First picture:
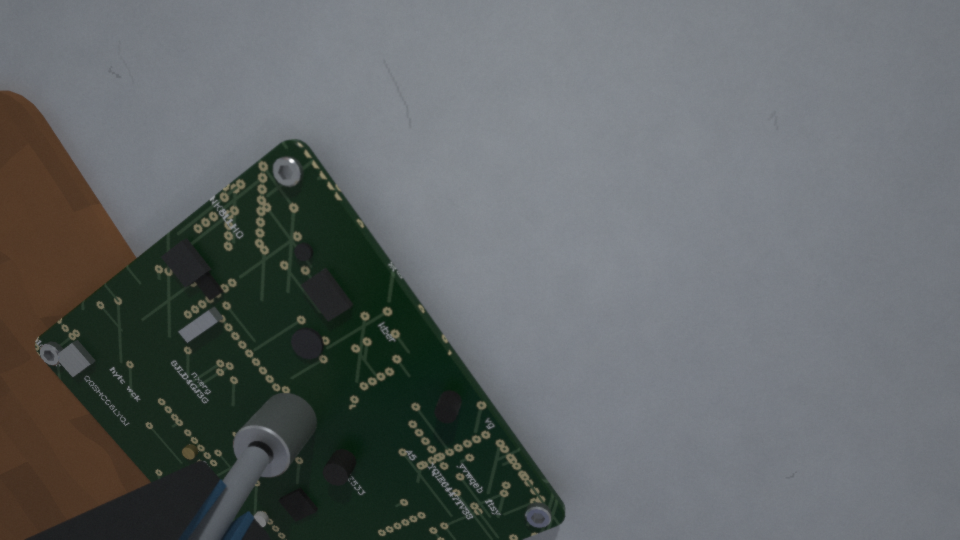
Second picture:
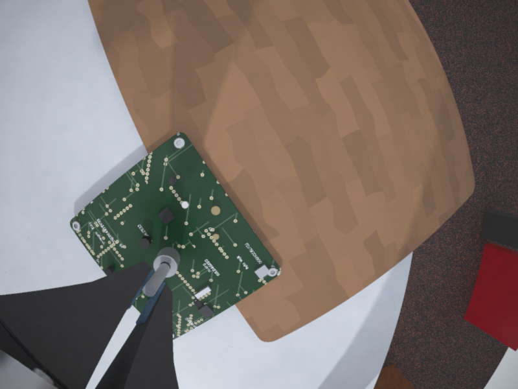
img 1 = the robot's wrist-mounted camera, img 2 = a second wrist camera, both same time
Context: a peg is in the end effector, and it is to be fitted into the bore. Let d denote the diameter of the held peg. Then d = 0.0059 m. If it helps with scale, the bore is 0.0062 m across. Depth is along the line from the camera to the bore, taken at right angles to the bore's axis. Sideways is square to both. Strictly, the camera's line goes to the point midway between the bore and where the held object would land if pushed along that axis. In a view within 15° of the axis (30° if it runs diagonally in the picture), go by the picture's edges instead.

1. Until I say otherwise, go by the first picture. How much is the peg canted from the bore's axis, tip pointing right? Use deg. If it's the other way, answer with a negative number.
-5
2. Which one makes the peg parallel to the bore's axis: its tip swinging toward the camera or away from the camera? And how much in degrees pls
0 degrees
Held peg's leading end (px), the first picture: x=255, y=457
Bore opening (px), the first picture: x=260, y=453
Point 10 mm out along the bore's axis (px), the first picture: x=234, y=484
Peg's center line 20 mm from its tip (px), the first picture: x=205, y=533
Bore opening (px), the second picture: x=165, y=266
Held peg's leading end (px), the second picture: x=164, y=268
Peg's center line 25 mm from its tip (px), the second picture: x=151, y=288
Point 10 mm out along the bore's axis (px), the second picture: x=161, y=274
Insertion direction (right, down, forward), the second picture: [-0.15, -0.10, 0.98]
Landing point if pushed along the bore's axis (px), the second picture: x=165, y=267
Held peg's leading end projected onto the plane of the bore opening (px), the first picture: x=260, y=452
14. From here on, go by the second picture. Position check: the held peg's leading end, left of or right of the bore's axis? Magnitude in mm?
Right, 0.1 mm
